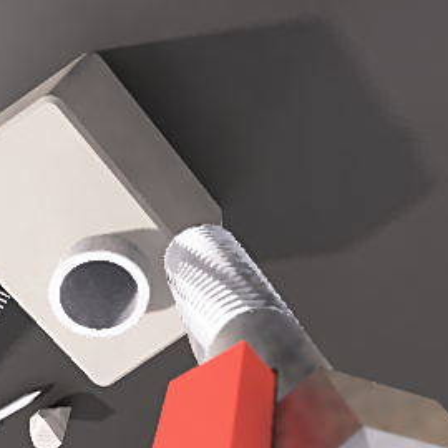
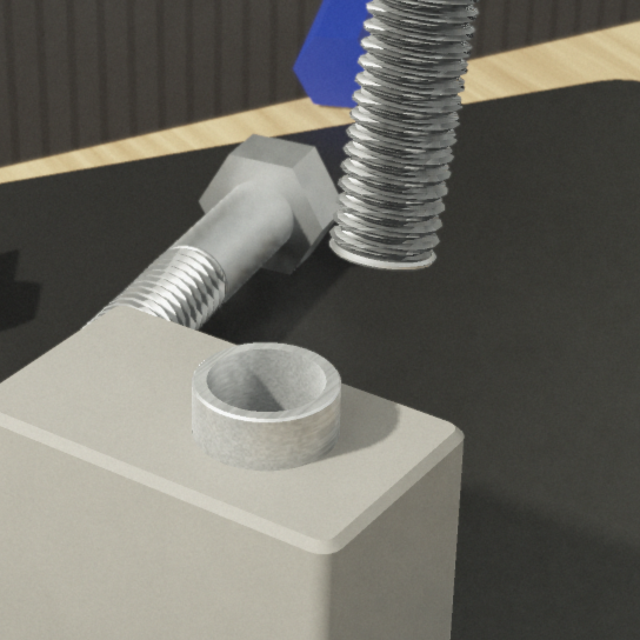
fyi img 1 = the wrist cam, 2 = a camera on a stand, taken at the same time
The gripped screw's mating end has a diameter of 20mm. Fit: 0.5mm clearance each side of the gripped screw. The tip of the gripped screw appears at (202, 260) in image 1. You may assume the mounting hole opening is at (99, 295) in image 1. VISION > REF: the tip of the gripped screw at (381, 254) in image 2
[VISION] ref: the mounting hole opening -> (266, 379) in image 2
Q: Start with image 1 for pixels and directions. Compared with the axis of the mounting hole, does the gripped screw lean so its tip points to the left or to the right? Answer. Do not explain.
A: left
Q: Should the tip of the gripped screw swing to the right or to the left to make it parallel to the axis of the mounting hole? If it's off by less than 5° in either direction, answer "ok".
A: right
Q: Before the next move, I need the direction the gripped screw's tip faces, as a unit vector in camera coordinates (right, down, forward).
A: [-0.31, -0.15, 0.94]
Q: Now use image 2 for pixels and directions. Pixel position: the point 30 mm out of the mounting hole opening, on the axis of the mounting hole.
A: (267, 228)
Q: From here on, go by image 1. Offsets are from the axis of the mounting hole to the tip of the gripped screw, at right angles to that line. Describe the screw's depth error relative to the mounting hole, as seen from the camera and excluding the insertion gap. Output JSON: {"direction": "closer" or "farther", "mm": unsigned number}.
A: {"direction": "closer", "mm": 20}
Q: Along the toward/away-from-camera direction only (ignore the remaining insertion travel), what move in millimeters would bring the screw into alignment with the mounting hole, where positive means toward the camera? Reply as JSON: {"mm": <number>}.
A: {"mm": -20}
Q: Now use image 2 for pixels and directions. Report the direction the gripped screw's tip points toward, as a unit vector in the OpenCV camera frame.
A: [-0.14, 0.91, 0.38]
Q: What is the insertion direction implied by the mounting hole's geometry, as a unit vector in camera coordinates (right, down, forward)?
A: [-0.01, 0.84, 0.54]
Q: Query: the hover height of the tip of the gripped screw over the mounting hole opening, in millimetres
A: 12
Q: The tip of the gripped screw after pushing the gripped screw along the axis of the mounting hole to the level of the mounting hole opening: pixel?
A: (379, 312)
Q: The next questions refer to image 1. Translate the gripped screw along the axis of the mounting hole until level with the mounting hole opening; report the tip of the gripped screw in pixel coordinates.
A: (202, 240)
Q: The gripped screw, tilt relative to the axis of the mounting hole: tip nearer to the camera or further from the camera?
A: further
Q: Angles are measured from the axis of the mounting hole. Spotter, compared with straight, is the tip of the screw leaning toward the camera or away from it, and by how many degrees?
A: Away from the camera, 9°
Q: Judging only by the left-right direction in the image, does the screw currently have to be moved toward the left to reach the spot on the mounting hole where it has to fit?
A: Yes
